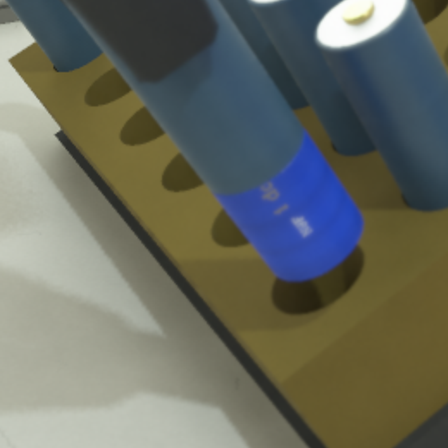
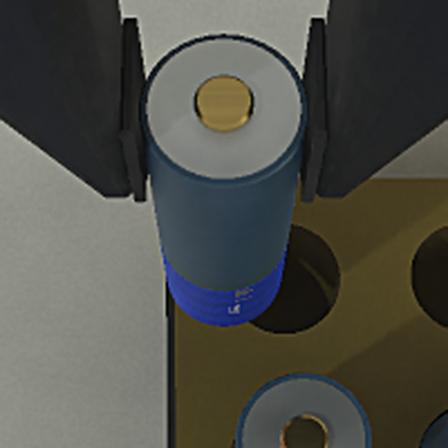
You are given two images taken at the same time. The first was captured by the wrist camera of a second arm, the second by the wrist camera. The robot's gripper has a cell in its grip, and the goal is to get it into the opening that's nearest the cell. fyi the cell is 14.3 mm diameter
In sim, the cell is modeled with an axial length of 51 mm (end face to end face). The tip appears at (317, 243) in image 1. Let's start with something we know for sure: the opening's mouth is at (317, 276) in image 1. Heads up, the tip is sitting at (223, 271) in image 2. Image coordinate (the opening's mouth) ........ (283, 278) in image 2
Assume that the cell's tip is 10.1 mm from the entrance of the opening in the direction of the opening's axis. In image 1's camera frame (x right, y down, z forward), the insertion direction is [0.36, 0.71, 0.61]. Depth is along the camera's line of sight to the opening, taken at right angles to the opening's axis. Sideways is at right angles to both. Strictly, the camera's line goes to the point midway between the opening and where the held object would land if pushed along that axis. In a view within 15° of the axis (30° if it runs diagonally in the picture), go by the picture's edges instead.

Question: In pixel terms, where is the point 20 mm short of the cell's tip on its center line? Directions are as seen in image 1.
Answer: (242, 138)

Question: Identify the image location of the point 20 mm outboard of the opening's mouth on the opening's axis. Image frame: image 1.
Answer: (251, 177)

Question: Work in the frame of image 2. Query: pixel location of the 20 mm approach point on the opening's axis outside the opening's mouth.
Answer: (292, 237)

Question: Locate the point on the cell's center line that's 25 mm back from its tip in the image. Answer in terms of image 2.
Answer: (223, 205)

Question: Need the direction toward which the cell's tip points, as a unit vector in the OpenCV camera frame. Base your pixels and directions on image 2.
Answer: [0.00, 0.15, 0.99]

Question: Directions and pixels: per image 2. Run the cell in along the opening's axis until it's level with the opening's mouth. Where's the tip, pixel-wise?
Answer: (223, 290)

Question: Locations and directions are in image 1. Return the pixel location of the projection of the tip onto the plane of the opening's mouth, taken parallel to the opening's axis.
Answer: (350, 292)

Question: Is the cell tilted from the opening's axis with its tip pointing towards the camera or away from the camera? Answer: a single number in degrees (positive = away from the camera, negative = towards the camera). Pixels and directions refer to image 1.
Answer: 0

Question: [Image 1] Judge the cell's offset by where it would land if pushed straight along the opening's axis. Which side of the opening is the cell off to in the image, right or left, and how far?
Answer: Right, 2.6 mm

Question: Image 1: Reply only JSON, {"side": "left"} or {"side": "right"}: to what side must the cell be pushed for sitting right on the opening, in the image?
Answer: {"side": "left"}

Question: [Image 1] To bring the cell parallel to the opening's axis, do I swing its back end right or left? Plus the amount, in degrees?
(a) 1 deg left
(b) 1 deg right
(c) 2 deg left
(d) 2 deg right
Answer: d

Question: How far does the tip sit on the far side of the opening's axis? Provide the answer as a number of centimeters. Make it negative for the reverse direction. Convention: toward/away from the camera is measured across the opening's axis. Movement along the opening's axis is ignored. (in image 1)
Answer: -0.77

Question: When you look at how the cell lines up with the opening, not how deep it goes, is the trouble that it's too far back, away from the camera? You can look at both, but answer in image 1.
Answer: No
